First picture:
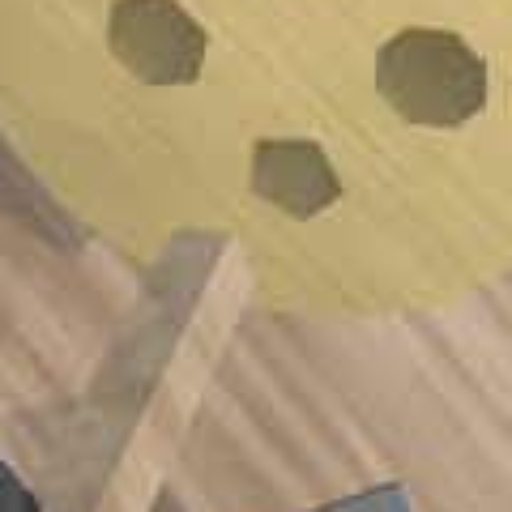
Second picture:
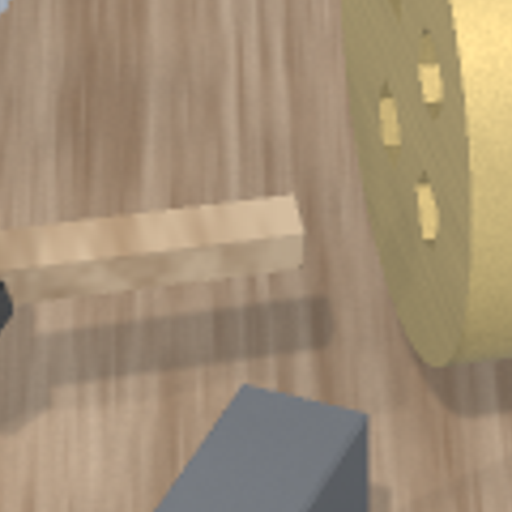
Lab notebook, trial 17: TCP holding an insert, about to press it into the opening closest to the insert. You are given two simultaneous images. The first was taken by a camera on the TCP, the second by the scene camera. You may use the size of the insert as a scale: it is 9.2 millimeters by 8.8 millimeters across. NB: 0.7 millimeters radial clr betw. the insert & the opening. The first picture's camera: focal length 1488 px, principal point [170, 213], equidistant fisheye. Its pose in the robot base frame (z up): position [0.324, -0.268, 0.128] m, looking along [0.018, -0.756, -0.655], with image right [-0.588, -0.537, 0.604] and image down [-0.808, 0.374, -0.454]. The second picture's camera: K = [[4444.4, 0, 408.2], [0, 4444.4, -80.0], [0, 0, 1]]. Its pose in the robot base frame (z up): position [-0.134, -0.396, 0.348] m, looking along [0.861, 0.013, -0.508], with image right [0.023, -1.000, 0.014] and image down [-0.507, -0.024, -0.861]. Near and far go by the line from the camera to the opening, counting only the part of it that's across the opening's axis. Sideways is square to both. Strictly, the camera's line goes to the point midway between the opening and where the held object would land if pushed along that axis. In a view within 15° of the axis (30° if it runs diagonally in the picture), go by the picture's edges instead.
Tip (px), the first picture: [208, 261]
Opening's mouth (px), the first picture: [293, 177]
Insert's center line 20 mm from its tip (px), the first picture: [137, 402]
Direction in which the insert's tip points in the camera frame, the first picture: [0.32, -0.58, 0.75]
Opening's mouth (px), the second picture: [427, 211]
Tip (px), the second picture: [296, 230]
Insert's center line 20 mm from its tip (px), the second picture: [139, 250]
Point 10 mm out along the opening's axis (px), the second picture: [348, 221]
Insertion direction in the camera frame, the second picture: [0.97, -0.11, 0.21]
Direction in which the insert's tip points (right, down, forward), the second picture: [0.96, -0.10, 0.25]
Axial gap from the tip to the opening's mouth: 16 mm
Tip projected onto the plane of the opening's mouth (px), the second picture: [422, 214]
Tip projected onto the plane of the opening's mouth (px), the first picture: [262, 170]

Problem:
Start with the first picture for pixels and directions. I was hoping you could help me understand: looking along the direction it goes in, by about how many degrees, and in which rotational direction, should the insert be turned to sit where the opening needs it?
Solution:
6° counterclockwise

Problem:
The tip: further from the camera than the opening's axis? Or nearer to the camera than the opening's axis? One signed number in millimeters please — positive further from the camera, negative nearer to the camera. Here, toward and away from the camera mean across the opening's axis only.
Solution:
1

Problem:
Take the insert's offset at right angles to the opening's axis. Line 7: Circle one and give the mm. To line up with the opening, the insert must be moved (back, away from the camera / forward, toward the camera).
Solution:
Forward, toward the camera, 1 mm

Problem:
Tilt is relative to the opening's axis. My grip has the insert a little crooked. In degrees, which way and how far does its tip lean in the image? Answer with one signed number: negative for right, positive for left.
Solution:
2°

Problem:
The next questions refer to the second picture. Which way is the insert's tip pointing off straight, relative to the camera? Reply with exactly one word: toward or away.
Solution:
away

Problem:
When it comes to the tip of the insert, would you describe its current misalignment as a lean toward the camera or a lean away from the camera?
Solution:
Away
